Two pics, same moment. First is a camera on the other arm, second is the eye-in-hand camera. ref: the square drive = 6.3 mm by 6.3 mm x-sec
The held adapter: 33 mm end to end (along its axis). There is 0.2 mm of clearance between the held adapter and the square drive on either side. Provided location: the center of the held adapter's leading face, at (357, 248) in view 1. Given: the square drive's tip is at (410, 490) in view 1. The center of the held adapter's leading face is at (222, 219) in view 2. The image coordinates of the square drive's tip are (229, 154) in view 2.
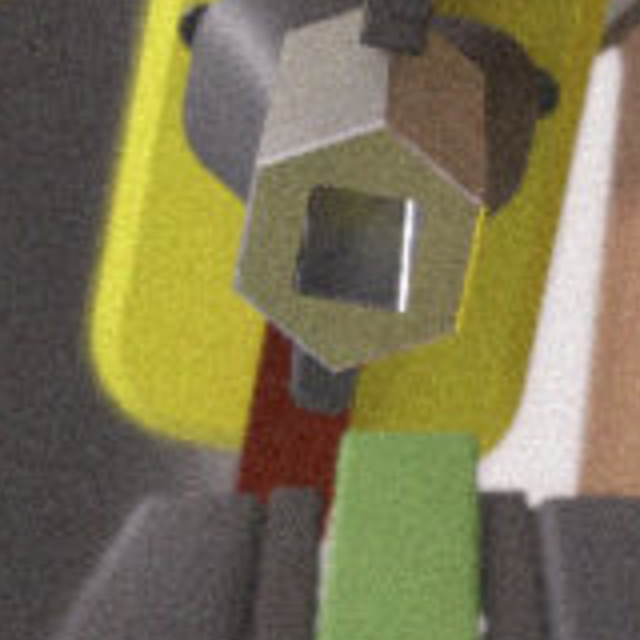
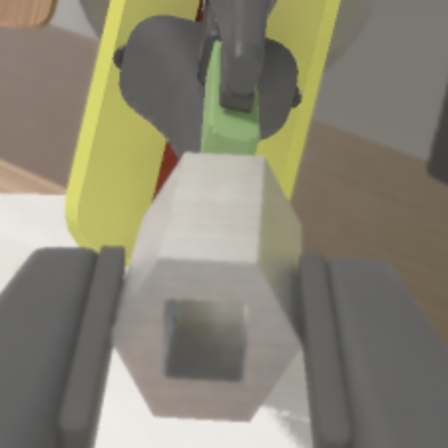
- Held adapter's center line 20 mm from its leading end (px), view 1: (368, 158)
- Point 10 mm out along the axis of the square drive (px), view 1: (414, 425)
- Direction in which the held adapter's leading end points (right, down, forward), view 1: [-0.02, 0.23, -0.97]
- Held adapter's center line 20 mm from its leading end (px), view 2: (212, 287)
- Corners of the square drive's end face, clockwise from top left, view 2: (213, 129), (255, 138), (245, 179), (203, 169)
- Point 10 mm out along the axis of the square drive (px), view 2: (229, 177)
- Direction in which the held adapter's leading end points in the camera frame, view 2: [0.05, -0.19, 0.98]
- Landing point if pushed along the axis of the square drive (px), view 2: (224, 122)
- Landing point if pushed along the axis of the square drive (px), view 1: (331, 458)
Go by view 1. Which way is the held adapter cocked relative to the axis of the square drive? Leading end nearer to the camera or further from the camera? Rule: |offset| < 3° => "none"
none
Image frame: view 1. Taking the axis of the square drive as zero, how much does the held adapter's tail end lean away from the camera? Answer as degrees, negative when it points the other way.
-2
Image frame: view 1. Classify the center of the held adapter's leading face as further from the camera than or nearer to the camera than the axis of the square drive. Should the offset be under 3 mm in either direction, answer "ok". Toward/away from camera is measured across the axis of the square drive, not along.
ok
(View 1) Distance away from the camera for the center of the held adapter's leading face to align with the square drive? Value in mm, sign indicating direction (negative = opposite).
1.2
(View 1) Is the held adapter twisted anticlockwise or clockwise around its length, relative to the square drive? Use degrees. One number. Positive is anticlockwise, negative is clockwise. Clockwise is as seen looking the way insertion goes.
11
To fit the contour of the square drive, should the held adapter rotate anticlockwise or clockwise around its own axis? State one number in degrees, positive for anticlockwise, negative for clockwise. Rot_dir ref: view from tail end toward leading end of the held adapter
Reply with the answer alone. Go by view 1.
-11
